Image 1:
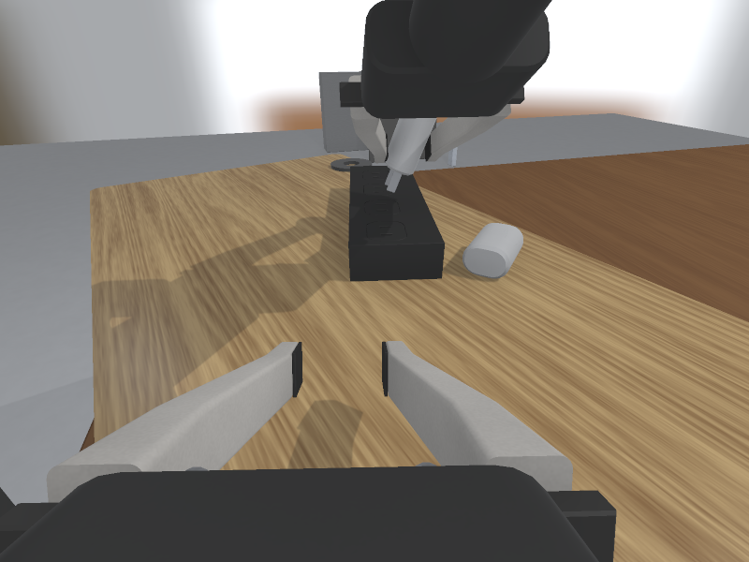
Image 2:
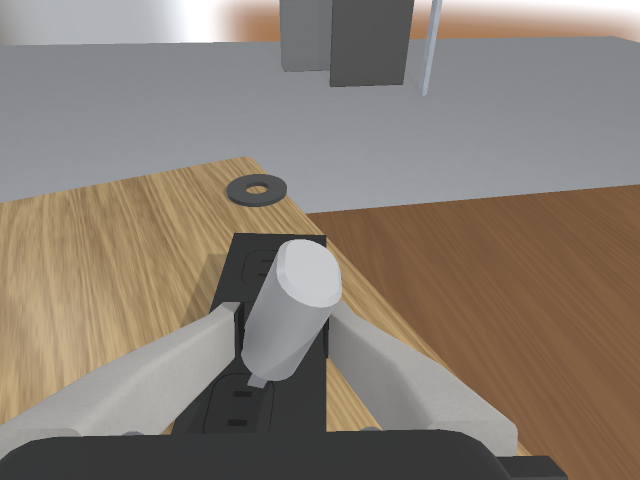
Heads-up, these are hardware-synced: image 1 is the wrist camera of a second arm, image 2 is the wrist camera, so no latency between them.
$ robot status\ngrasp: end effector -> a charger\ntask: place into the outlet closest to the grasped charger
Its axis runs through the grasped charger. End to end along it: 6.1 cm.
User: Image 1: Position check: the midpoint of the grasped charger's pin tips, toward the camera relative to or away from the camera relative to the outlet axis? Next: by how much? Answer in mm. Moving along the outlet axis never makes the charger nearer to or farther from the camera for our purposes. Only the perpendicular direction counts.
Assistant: Away, 9 mm

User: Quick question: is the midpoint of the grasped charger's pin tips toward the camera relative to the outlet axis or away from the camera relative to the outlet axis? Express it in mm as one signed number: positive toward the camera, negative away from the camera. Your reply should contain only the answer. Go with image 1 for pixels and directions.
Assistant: -9

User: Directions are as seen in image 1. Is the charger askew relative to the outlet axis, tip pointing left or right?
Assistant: Left

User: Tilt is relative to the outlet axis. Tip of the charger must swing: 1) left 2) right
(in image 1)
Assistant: 2

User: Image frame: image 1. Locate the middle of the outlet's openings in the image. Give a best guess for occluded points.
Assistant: (381, 207)

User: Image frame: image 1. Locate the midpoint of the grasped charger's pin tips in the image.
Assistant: (389, 188)

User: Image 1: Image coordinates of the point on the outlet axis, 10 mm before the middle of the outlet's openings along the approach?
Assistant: (381, 194)

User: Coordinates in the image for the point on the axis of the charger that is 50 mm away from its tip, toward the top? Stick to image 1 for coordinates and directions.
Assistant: (415, 122)

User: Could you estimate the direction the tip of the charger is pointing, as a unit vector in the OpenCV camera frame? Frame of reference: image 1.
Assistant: [-0.35, 0.80, 0.48]

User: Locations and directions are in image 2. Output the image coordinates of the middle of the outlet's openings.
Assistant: (240, 407)

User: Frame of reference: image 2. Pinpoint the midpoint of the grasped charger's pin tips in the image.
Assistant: (256, 371)

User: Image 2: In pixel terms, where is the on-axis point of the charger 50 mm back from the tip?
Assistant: (300, 289)

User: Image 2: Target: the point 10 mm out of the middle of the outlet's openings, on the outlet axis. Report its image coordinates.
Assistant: (237, 392)

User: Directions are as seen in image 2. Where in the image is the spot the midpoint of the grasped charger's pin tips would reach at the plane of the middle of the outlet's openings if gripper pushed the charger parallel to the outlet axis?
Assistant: (258, 388)

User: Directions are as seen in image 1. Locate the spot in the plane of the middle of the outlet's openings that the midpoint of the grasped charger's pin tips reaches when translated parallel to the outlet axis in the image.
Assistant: (389, 203)
